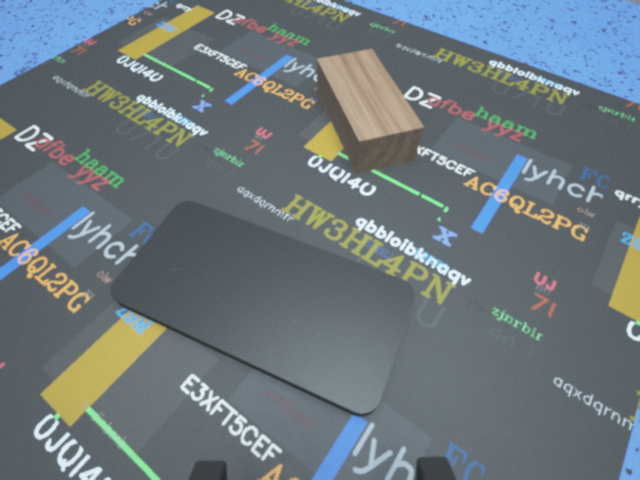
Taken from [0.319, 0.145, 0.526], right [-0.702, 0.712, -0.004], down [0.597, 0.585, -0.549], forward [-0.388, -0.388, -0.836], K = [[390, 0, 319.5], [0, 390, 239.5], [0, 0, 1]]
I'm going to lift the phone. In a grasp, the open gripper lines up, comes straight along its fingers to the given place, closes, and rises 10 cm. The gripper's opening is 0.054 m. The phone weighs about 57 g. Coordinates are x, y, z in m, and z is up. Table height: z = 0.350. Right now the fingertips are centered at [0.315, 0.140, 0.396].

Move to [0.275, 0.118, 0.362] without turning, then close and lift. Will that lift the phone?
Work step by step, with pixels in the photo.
Open fingertips: [285, 355] and [414, 353]
Their height above the table: 0.012 m
Way in: clear.
Between the pads: nothing. They close 0.003 m short of it.
Answer: No.
